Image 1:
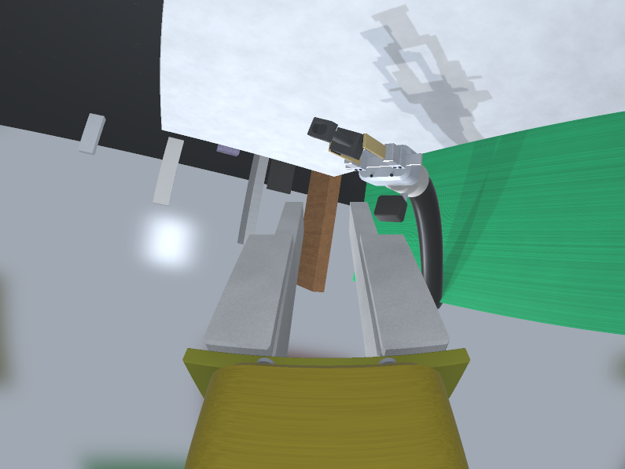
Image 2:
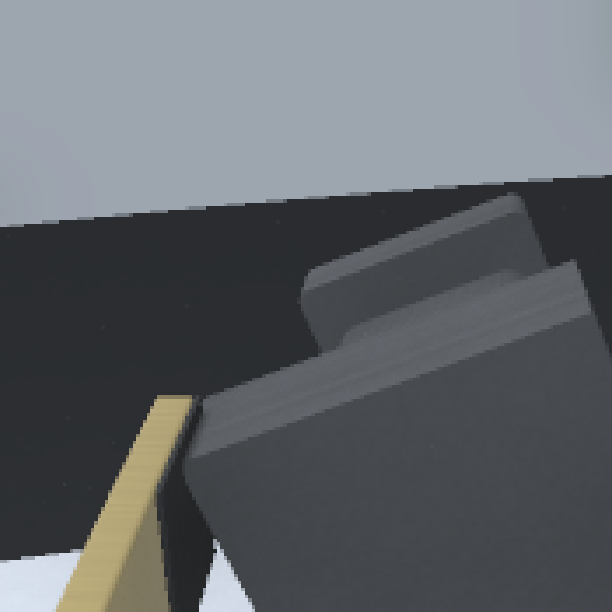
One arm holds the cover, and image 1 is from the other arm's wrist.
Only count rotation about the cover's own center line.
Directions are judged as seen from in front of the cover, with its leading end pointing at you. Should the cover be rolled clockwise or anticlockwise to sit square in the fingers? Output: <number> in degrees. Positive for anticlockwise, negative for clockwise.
21
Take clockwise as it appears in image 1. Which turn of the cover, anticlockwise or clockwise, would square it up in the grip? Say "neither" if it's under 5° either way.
Anticlockwise
